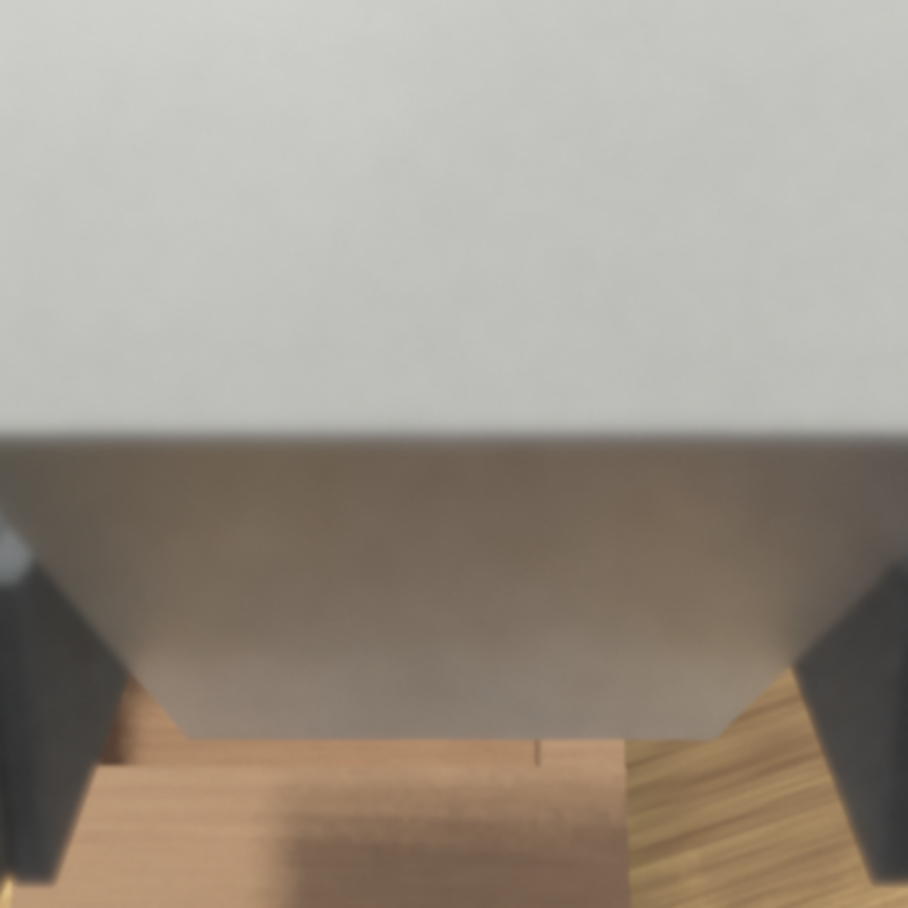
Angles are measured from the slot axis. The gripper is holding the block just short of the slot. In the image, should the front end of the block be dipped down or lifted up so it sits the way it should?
up

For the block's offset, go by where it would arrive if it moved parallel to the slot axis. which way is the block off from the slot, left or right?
right
